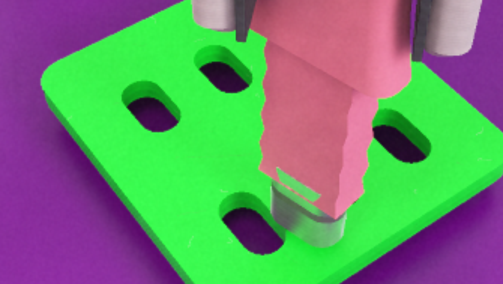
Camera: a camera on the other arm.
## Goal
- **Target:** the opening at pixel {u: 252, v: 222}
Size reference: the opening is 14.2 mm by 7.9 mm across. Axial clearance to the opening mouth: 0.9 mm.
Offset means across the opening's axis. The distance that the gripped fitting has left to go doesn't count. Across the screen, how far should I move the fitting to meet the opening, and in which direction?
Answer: 9 mm to the left
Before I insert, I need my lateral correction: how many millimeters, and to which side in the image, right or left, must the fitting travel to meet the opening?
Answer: 9 mm, left
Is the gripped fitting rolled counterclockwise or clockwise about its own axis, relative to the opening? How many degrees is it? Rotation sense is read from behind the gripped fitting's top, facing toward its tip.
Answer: 14° counterclockwise
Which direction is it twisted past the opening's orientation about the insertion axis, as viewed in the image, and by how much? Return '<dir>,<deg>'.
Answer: counterclockwise,14
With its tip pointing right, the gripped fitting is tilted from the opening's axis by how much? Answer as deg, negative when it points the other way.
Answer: -3
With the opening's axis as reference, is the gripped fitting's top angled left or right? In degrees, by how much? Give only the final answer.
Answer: 3° right
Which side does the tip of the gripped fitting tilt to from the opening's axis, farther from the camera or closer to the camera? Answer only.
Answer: Closer
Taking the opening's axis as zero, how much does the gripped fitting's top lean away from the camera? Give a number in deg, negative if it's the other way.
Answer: 5
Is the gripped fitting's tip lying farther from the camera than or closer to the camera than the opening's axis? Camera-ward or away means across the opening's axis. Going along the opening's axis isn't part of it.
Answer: Closer
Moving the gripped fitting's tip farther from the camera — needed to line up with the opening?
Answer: Yes
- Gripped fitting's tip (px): [306, 221]
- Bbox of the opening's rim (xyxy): [218, 191, 286, 255]
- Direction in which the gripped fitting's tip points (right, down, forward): [-0.05, 0.69, 0.72]
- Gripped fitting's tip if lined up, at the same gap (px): [251, 219]
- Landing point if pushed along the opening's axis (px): [306, 224]
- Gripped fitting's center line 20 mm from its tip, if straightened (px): [308, 145]
